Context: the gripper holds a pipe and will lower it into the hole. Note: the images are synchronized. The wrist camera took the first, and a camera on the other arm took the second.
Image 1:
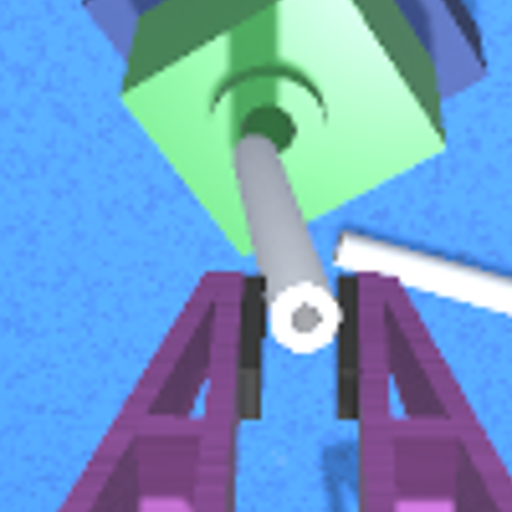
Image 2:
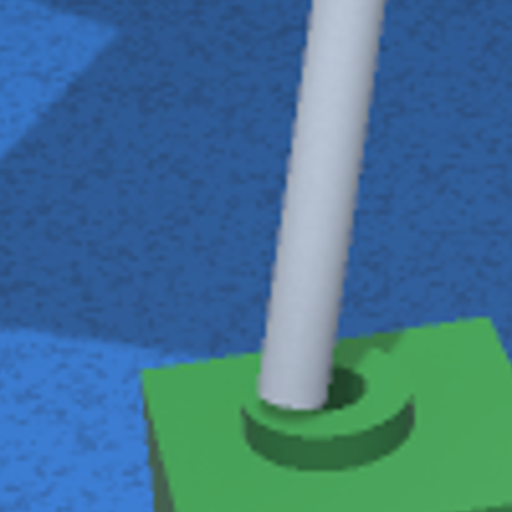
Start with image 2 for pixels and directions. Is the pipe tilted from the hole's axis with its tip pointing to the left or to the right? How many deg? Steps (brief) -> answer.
Tip at (291, 396)
30 mm back along its center line: (332, 116)
If it were straight, that would be at (270, 140)
The difference has a component of 64.1 px to the right
At about 10.05 px/mm, that's 64.1 / 10.05 = 6.4 mm
Its rear end leans asin(6.4 / 30) = 12° that way, so its tip points to the left
Answer: Left, 12 degrees

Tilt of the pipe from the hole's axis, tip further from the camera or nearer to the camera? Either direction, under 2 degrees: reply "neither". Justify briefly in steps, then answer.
If it were straight, the pipe would be seen about 57° from end-on
It's seen about 71° from end-on
Its rear end leans 71 - 57 = 14° further from the camera, so its tip points nearer to the camera
Answer: Nearer

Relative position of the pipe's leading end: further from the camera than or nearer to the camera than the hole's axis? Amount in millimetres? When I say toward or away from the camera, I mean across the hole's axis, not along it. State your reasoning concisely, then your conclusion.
Image 2: tip at (291, 396), hole at (325, 388)
Image 1: tip at (255, 158), hole at (268, 130)
Let g be the gap along the axis, d the offset away from image 2's camera, and s the offset to the right in image 2
s ≈ -3.6 mm
In image 2 it looks -0.6 mm out along the axis: 0.84 g + 0.54 d = -0.6
In image 1 it looks 4.4 mm out along the axis: 0.46 g - 0.78 d - 0.42 s = 4.4
Solving: g = 1.2 mm, d = -3.0 mm
Answer: Nearer, 3.0 mm
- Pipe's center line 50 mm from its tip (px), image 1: (280, 237)
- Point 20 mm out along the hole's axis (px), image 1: (264, 195)
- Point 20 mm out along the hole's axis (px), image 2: (312, 221)
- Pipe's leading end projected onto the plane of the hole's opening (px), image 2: (292, 407)
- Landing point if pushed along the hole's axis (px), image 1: (255, 154)
